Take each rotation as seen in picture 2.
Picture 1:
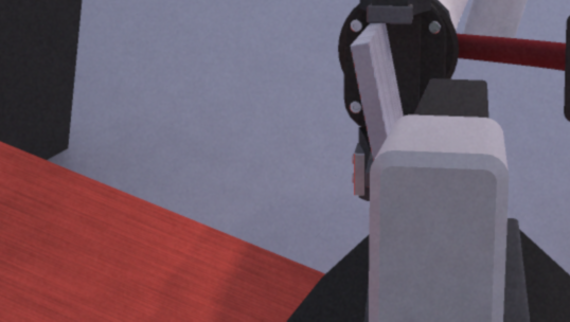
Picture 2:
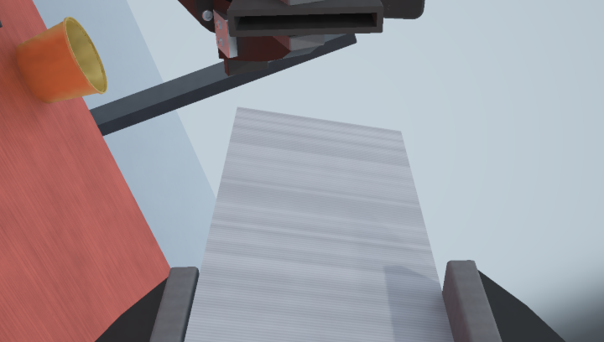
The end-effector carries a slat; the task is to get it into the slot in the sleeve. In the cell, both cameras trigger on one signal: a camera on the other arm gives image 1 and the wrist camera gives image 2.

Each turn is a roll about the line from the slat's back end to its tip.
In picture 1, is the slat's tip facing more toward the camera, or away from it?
toward

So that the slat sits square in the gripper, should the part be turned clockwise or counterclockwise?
counterclockwise

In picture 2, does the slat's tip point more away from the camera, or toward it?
away

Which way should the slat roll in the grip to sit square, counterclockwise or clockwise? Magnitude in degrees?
counterclockwise, 12°
